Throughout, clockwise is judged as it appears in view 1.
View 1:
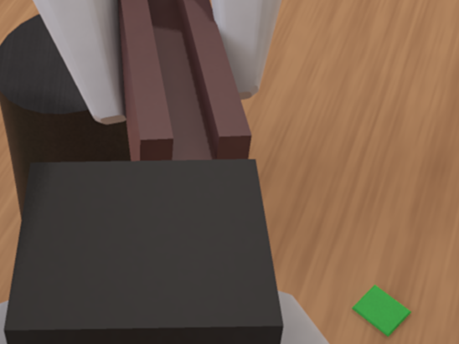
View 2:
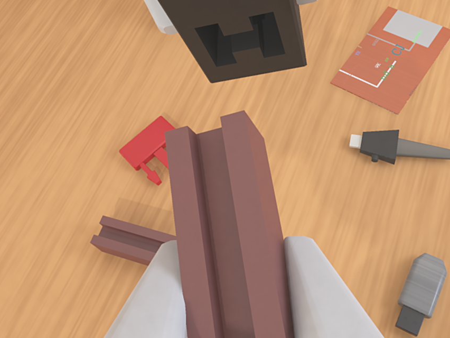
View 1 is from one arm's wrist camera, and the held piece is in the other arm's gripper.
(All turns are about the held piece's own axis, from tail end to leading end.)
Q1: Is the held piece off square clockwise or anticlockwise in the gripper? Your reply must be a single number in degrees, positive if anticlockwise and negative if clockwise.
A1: -16
